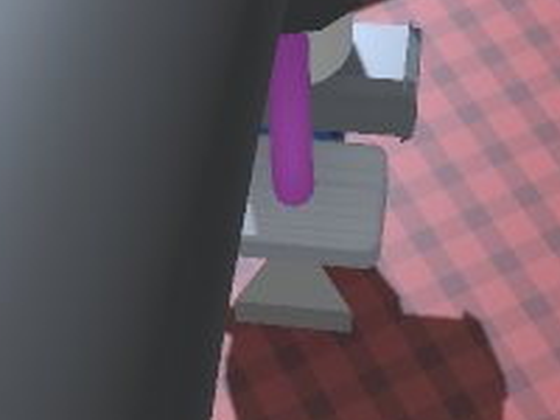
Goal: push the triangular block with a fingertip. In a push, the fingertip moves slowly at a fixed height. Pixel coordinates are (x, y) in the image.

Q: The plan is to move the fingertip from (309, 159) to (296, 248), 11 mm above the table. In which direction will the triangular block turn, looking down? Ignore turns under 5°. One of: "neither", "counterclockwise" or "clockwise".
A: neither
